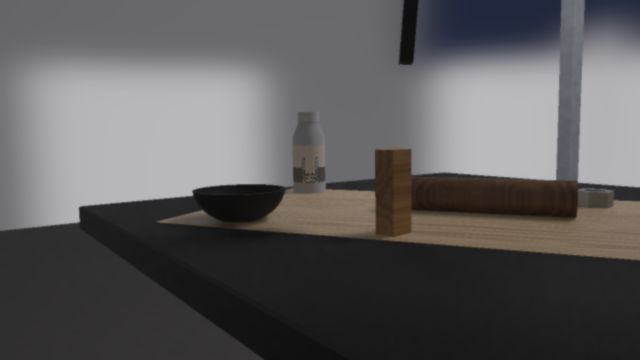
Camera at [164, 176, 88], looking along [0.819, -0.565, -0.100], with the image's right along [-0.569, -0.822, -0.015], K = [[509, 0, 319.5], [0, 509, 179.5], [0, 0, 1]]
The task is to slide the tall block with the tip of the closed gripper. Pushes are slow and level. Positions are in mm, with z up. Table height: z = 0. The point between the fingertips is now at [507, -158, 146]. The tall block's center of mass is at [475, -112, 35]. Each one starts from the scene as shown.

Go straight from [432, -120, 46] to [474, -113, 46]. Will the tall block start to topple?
Yes

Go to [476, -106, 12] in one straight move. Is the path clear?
No.

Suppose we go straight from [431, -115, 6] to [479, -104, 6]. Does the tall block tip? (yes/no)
no

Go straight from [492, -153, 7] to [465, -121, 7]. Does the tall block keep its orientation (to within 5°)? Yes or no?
No

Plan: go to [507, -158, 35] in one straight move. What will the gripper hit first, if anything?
Nothing

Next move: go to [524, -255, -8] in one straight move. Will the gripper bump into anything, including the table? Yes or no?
Yes
